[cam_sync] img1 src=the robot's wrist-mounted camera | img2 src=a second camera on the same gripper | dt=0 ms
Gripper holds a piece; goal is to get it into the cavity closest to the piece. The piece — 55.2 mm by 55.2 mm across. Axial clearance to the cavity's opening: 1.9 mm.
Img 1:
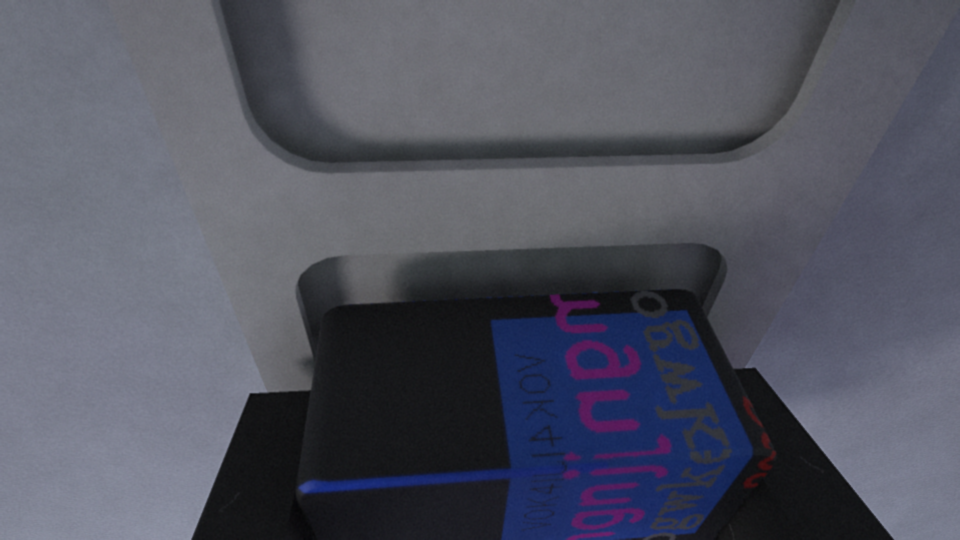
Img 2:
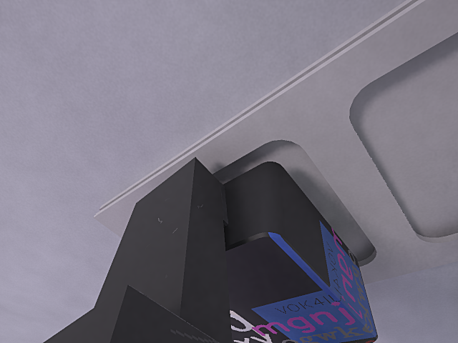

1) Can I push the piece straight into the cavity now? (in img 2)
Yes. It's lined up and straight, so push it straight in.
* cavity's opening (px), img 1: (506, 382)
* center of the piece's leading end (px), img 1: (503, 401)
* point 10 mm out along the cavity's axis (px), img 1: (513, 434)
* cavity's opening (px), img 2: (259, 238)
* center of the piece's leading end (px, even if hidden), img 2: (251, 244)
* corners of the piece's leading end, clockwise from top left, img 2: (146, 226), (273, 157), (358, 262), (238, 297)
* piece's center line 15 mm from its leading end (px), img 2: (248, 283)
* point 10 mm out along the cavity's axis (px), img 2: (258, 262)
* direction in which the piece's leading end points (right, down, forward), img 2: [0.12, -0.61, 0.78]
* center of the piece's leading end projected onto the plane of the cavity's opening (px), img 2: (252, 240)
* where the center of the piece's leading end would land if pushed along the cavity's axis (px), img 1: (502, 392)

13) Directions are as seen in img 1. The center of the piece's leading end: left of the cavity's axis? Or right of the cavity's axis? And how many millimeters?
1 mm left

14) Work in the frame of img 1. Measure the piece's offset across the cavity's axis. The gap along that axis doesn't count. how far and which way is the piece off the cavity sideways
1 mm left

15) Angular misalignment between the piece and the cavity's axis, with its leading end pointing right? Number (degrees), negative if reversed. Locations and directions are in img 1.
0
